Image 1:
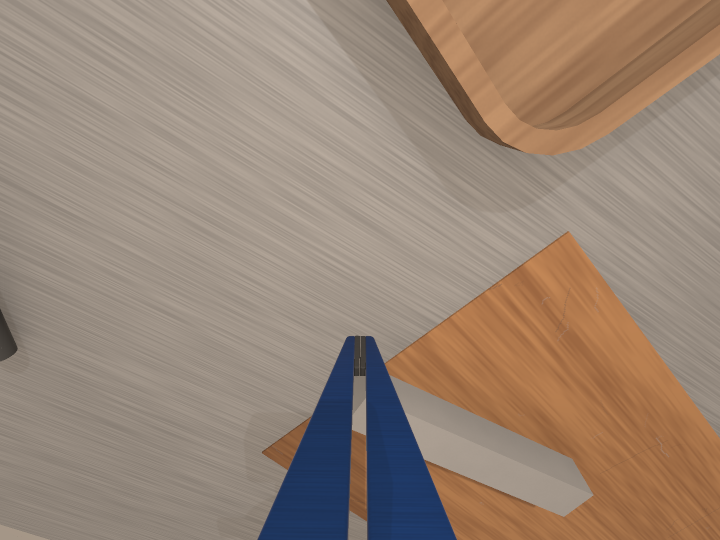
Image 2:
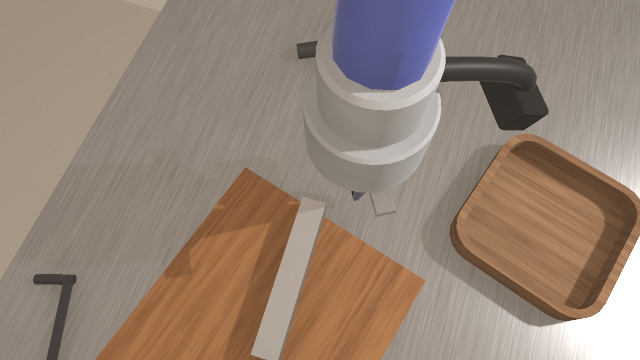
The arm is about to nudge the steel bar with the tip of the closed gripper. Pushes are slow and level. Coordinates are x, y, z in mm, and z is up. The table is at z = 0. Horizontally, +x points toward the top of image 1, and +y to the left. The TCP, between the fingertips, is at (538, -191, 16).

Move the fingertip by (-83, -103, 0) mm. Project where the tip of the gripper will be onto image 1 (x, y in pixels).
(551, 467)

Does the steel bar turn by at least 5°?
No
